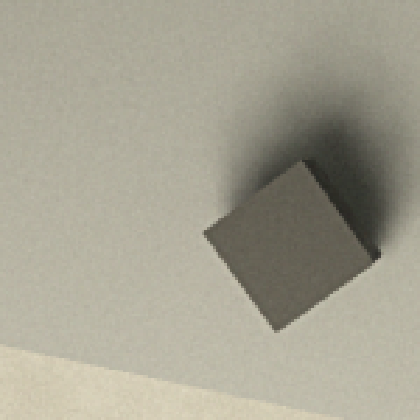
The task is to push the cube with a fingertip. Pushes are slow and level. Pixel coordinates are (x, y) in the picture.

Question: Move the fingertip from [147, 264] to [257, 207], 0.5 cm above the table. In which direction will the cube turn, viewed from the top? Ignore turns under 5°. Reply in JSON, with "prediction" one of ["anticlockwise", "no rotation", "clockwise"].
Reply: {"prediction": "clockwise"}
